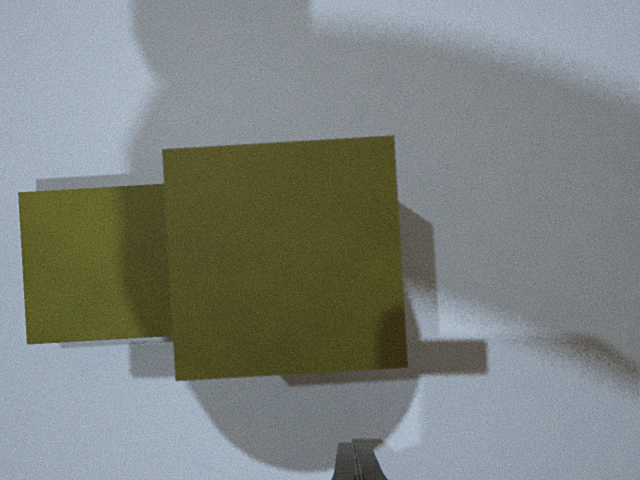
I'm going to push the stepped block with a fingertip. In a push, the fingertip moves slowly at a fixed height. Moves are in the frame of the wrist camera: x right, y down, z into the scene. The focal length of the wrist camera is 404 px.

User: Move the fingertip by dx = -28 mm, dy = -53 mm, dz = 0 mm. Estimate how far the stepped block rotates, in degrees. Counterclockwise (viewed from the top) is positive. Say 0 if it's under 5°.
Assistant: 0

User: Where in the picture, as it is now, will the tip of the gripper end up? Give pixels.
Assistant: (266, 296)
